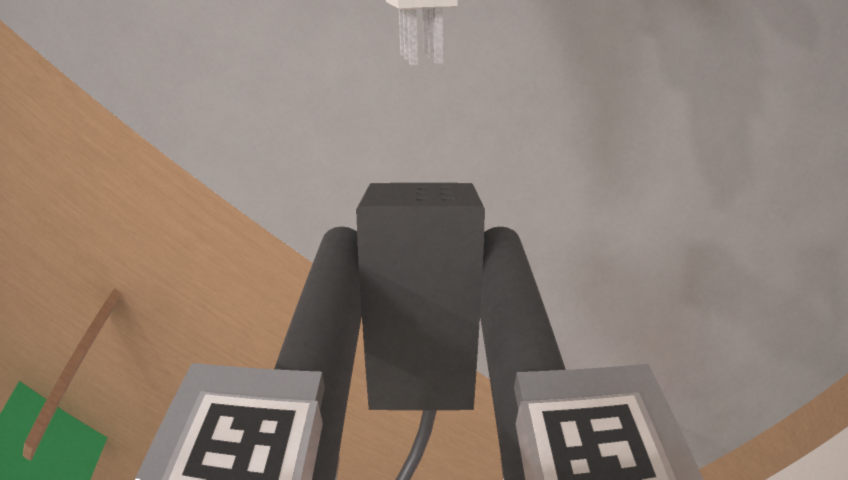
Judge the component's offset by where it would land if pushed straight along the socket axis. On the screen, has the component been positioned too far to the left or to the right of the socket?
It has been positioned too far to the left.
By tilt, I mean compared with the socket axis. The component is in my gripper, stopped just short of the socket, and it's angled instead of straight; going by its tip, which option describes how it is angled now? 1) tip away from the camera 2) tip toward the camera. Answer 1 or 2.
1
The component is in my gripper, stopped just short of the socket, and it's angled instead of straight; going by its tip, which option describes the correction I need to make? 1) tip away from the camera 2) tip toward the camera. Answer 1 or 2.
2
